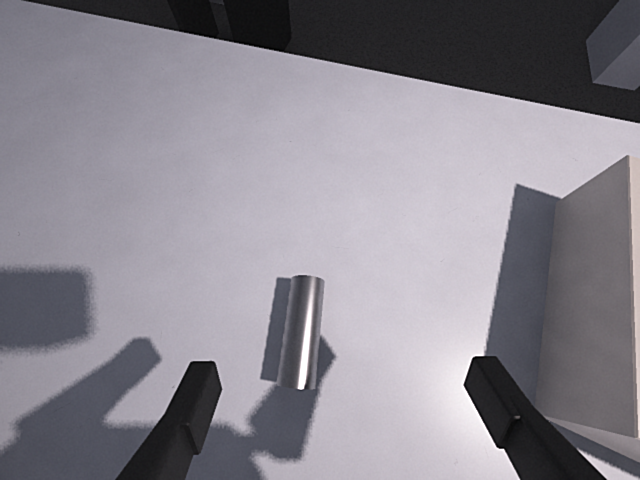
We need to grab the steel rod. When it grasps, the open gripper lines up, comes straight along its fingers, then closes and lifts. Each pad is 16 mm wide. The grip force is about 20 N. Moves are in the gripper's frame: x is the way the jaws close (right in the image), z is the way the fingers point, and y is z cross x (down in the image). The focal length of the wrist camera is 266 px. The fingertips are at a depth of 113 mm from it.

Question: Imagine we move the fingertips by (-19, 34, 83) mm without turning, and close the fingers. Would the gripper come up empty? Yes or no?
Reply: No

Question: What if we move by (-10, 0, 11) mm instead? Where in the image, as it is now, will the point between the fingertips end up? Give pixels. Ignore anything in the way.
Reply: (320, 353)

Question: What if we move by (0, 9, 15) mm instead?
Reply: (340, 358)

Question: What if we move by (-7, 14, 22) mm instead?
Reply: (325, 355)

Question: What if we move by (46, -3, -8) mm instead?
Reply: (462, 385)

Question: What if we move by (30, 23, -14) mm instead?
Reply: (416, 440)

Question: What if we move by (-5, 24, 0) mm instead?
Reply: (331, 409)

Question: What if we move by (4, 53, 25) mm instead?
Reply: (344, 396)

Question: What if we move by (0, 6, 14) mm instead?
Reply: (340, 355)
